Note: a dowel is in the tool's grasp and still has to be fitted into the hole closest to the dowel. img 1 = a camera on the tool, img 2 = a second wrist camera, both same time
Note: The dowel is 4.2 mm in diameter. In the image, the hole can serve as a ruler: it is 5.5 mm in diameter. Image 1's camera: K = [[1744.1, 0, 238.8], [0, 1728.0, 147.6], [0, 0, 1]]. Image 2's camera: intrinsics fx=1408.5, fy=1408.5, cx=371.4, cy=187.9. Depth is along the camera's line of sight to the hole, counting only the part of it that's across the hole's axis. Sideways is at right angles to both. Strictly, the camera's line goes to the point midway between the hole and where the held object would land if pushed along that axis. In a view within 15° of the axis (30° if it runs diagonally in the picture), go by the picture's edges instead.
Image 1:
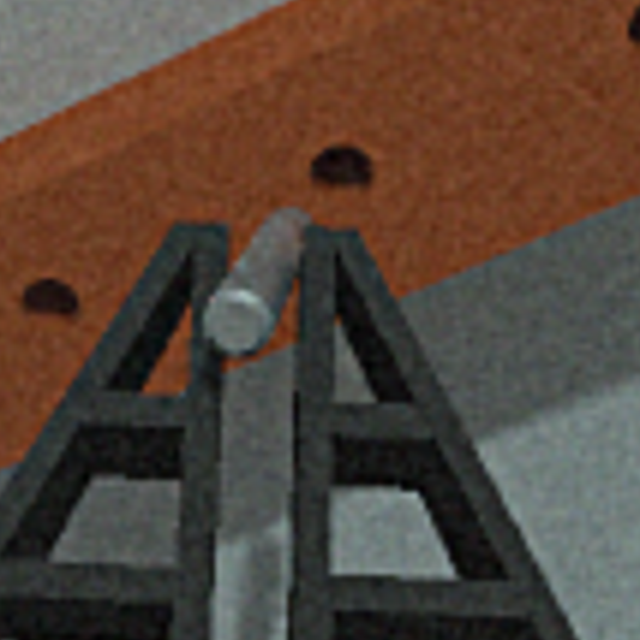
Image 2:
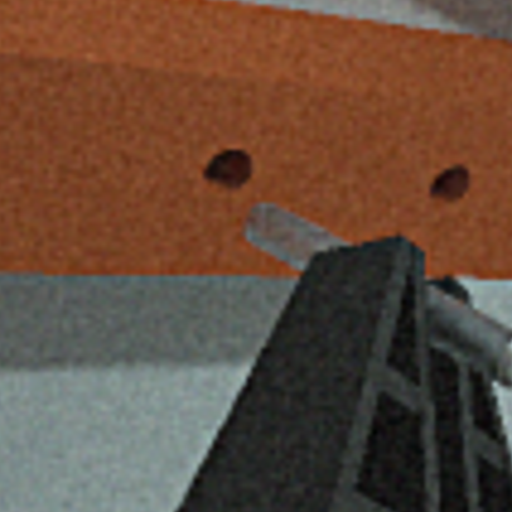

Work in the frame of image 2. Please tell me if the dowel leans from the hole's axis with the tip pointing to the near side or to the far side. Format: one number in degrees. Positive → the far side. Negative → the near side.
6
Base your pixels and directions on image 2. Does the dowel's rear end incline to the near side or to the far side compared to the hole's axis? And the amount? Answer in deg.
near side, 6°
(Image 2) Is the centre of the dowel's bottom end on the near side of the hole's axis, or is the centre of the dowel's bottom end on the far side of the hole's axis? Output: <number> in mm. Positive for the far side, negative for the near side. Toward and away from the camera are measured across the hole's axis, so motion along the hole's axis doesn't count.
-3.7
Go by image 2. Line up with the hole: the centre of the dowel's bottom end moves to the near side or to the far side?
far side
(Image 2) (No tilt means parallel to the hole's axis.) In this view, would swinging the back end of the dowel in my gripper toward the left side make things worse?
No
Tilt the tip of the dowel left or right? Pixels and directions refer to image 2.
Right
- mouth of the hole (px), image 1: (341, 174)
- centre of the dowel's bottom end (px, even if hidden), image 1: (290, 231)
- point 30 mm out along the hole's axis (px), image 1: (331, 353)
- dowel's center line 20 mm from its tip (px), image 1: (262, 279)
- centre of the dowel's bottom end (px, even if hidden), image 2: (258, 221)
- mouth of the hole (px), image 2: (228, 172)
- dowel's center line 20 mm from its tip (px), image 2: (398, 297)
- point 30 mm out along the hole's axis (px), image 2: (370, 361)
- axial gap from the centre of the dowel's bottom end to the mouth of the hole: 12.0 mm
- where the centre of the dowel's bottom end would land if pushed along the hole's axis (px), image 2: (207, 152)
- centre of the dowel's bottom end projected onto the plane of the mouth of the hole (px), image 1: (297, 169)
